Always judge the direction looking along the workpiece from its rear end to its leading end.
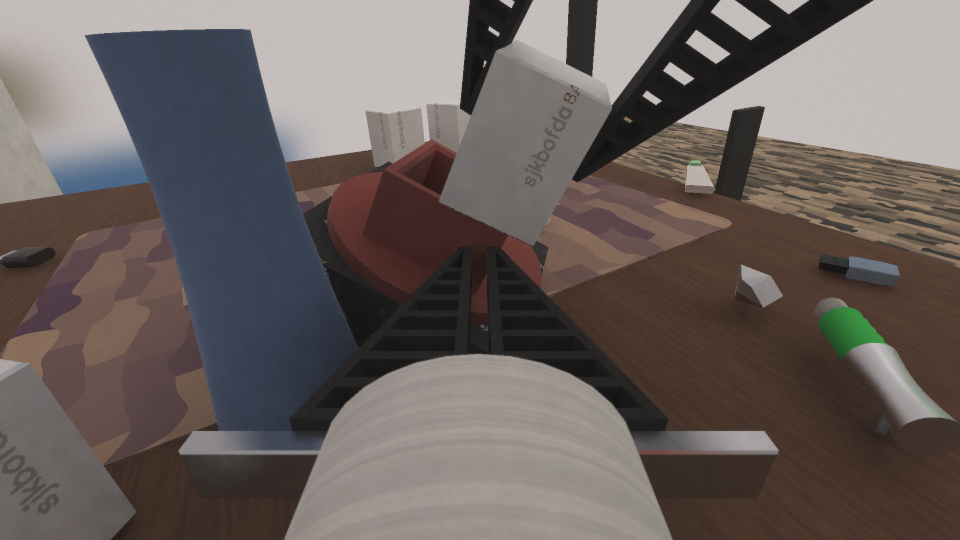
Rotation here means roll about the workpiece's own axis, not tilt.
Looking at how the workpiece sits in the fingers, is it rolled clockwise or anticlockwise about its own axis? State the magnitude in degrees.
0°
